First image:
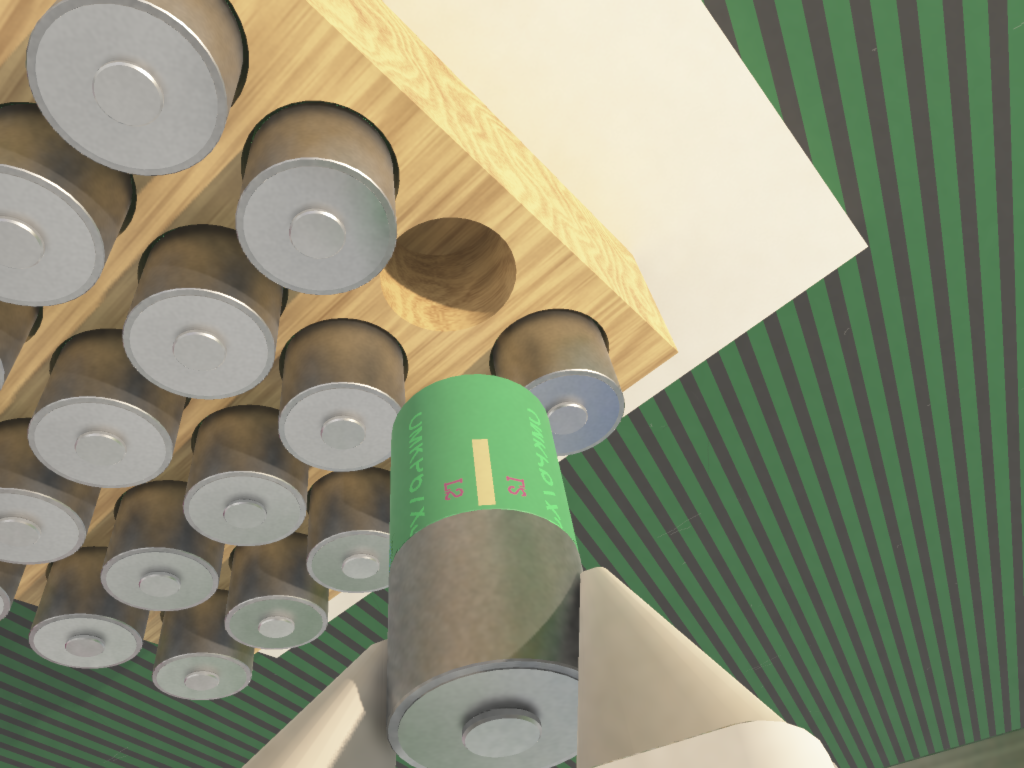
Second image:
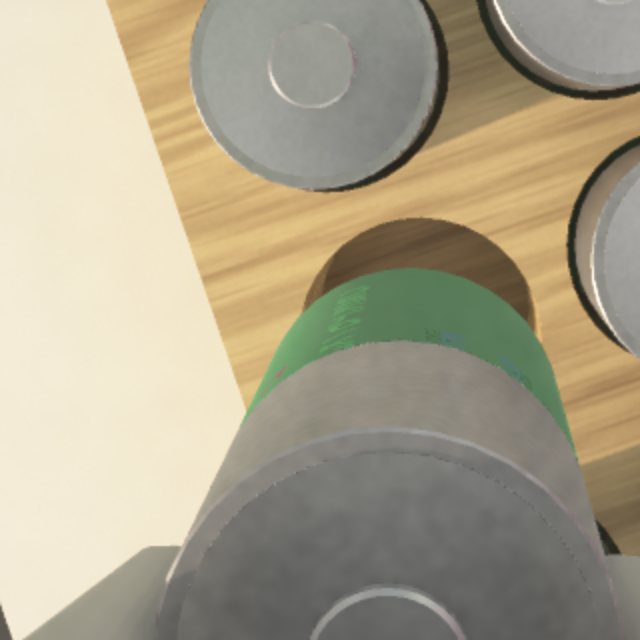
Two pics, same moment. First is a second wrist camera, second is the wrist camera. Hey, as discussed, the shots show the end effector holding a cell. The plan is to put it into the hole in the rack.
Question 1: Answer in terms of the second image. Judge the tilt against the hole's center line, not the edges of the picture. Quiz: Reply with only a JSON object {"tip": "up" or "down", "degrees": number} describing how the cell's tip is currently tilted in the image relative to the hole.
{"tip": "up", "degrees": 4.8}
